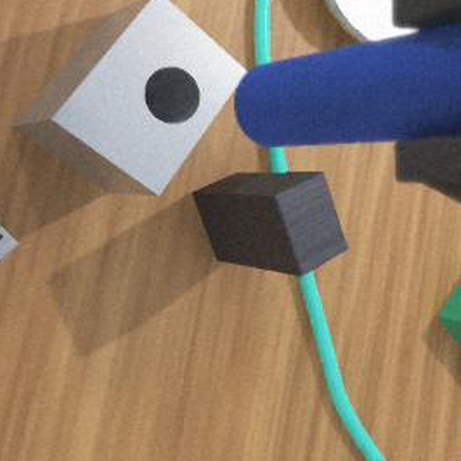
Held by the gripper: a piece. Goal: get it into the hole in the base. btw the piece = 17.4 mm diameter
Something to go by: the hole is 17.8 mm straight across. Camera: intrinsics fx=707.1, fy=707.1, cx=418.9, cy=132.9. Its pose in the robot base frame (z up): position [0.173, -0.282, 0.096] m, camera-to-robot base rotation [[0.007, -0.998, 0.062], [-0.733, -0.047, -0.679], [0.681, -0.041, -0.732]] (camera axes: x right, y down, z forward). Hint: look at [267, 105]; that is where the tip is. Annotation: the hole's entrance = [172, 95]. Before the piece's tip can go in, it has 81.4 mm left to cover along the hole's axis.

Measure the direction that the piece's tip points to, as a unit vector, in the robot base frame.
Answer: [0.00, 0.00, -1.00]
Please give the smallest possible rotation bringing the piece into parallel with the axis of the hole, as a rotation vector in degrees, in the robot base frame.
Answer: [0, 0, 0]
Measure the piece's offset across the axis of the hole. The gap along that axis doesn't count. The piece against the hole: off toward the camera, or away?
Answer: toward the camera
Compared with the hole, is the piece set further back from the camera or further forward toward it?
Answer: Further forward
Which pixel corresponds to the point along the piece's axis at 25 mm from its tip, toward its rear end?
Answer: [338, 96]
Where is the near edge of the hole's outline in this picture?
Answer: [144, 99]
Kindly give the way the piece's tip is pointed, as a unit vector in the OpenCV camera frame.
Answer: [-0.68, 0.04, 0.73]
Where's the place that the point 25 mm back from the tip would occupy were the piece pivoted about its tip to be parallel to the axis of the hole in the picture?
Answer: [338, 96]
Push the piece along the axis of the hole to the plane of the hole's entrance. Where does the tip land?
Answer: [121, 125]
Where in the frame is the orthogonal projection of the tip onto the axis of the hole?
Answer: [327, 66]
